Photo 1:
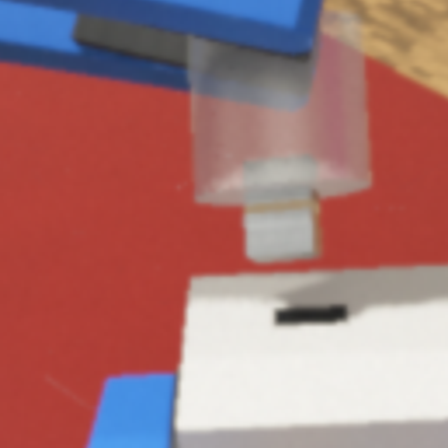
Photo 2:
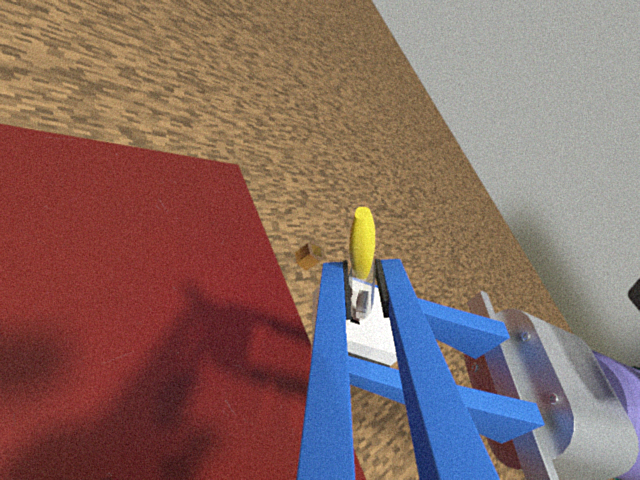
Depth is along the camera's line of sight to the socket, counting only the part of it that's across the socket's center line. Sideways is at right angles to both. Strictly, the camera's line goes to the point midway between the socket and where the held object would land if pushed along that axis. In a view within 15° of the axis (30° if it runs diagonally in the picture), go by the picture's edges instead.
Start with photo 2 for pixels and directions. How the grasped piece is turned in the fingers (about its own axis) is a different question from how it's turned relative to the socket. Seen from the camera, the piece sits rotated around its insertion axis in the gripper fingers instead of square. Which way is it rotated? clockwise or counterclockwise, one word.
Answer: clockwise
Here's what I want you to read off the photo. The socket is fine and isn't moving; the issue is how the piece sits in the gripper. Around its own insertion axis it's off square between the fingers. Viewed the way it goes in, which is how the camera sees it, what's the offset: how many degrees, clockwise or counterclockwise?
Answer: 14 degrees clockwise
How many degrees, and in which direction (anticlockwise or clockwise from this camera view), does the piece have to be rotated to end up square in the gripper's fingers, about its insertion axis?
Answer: 14°, anticlockwise
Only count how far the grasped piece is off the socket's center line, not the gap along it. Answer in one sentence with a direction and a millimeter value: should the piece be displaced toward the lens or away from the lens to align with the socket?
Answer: It should be displaced 1.9 mm away from the lens.
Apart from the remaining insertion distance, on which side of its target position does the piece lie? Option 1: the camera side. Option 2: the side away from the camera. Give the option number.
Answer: 1
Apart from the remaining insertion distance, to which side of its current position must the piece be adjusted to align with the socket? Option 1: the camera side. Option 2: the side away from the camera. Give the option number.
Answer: 2
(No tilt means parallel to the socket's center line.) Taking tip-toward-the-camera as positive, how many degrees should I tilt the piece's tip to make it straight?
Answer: 20 degrees
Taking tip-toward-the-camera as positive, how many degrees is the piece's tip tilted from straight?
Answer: -20 degrees
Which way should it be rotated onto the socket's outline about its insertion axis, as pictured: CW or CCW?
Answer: CCW
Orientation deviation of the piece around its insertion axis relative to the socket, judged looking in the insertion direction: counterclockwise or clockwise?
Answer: clockwise
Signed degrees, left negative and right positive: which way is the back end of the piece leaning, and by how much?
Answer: -24°
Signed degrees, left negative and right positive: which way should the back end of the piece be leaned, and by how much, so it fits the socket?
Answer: +24°
